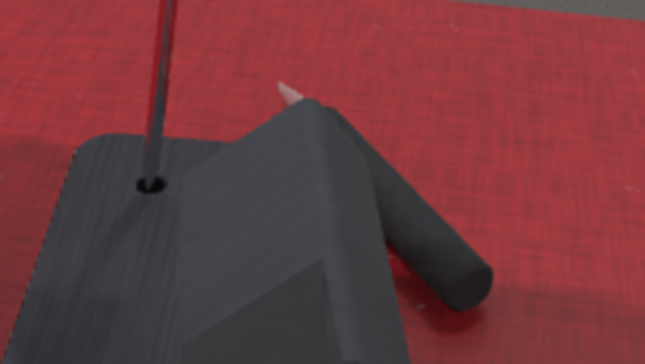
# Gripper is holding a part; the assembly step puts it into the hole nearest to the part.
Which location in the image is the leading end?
(148, 188)
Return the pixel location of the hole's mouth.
(150, 183)
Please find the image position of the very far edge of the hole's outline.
(150, 174)
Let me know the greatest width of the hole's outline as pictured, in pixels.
29 px
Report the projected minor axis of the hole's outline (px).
18 px
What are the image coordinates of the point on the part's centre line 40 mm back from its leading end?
(166, 27)
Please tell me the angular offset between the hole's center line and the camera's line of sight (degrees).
51.0°
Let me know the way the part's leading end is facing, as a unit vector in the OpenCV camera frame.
[-0.14, 0.88, 0.46]
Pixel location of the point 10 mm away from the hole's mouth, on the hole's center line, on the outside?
(150, 146)
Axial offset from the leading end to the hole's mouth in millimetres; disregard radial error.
0.2 mm
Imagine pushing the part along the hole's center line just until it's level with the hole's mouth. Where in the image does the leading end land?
(148, 189)
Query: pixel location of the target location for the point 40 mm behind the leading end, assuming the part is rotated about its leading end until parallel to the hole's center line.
(145, 32)
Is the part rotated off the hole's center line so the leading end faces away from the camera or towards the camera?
Towards
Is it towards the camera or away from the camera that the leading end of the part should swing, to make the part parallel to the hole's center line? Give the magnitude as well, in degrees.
Away, 3.1°
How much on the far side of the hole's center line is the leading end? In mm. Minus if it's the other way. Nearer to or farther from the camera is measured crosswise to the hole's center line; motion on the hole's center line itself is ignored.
-2.1
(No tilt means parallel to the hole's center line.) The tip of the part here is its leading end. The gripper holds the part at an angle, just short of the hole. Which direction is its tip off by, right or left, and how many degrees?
Left, 5.9 degrees
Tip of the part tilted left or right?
Left
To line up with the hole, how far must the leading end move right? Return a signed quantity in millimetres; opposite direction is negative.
+0.5
